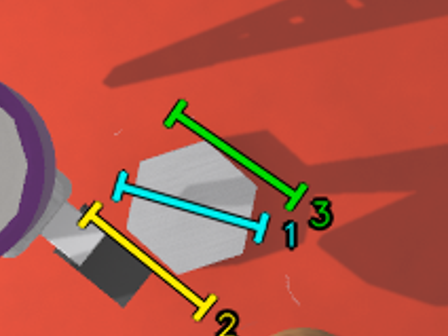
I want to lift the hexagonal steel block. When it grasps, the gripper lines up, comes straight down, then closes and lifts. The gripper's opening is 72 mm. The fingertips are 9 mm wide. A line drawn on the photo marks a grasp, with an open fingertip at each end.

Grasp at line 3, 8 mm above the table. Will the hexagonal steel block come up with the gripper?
No.
